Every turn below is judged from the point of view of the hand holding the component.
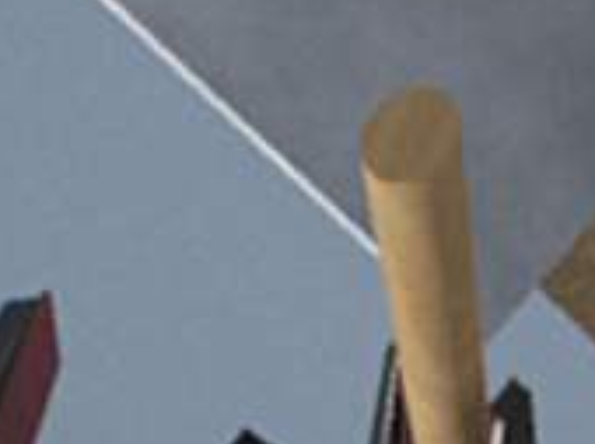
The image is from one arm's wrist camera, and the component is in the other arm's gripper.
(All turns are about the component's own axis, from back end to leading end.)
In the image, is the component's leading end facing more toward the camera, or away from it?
Toward

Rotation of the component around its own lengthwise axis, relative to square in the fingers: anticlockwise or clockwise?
Clockwise
